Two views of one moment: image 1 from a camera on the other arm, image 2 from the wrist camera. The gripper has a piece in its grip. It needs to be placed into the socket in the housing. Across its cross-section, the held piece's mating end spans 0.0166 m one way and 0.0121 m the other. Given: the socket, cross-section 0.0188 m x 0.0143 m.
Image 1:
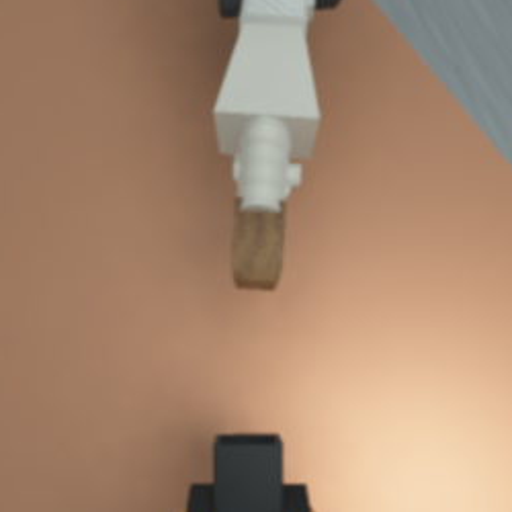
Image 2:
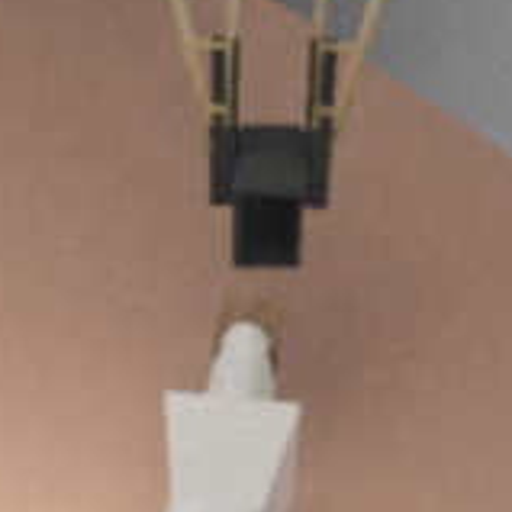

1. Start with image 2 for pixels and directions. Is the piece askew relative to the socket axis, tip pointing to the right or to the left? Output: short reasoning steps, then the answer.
Tip at (253, 323)
30 mm back along its center line: (235, 423)
If it were straight, that would be at (248, 416)
The difference has a component of 12.3 px to the left
At about 5.33 px/mm, that's 12.3 / 5.33 = 2.3 mm
Its back end leans asin(2.3 / 30) = 4° that way, so its tip points to the right
Final answer: right
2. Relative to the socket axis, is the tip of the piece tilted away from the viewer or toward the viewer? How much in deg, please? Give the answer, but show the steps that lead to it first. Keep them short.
If it were straight, the piece would be seen about 35° from end-on
It's seen about 39° from end-on
Its back end leans 39 - 35 = 4° away from the viewer, so its tip points toward the viewer
Final answer: toward, 4 degrees
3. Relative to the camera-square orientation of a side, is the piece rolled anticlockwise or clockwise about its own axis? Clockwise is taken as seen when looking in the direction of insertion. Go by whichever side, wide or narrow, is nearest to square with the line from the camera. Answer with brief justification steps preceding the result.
Across its tip, its midline runs from (230, 321) to (276, 325)
Square to the camera, that would run from (230, 319) to (276, 327)
So it's rolled about 6° anticlockwise
Final answer: anticlockwise
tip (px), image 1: (255, 285)
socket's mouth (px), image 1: (247, 439)
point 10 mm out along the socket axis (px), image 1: (247, 399)
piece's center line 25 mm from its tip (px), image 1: (262, 183)
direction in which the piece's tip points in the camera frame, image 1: [-0.07, 1.00, 0.01]
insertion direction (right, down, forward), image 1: [0.01, 1.00, 0.07]
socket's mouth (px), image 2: (267, 231)
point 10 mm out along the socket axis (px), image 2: (266, 253)
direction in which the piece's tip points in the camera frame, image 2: [0.14, -0.70, 0.70]
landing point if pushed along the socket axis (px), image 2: (258, 230)
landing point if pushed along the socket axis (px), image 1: (256, 439)
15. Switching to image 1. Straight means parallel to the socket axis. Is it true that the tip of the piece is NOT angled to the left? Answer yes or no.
no
